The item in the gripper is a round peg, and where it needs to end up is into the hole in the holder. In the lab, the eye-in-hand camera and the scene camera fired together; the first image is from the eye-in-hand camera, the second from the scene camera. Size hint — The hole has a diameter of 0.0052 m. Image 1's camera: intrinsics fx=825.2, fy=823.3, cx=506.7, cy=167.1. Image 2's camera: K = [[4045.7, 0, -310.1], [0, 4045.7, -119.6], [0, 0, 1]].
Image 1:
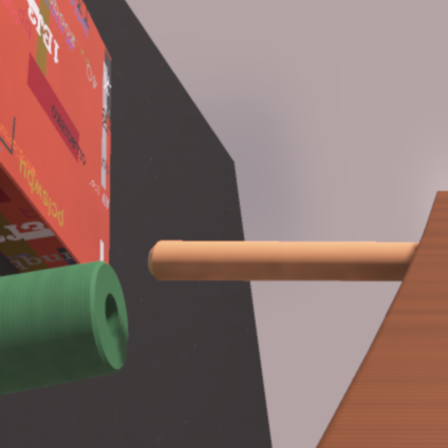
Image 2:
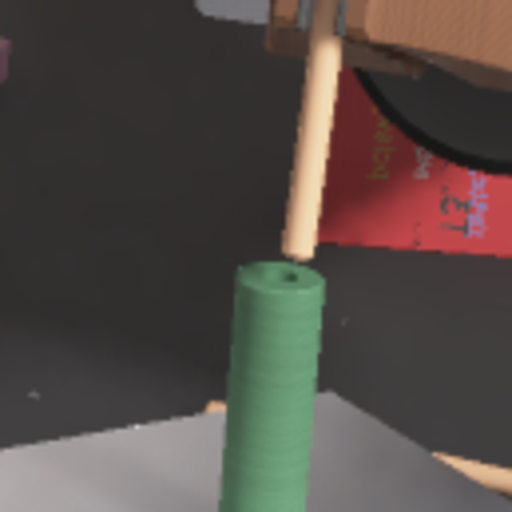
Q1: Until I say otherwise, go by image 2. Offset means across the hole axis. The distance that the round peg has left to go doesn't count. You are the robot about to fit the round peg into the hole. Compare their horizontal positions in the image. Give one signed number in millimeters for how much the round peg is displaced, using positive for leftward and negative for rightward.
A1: -2.1 mm
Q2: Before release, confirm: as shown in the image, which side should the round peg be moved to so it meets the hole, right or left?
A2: Left
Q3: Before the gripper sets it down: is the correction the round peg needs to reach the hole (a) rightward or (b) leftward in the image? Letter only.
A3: b
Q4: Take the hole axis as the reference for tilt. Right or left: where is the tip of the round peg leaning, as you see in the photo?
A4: left
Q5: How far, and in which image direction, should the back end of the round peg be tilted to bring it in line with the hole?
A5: 3° to the left
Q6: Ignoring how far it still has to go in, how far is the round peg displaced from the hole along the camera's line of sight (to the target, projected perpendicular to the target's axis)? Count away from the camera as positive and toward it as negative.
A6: -5.2 mm
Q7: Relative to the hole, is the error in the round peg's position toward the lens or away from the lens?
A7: Toward the lens
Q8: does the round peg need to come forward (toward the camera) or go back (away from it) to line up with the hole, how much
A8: back, 5.2 mm
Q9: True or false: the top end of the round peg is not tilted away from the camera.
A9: False
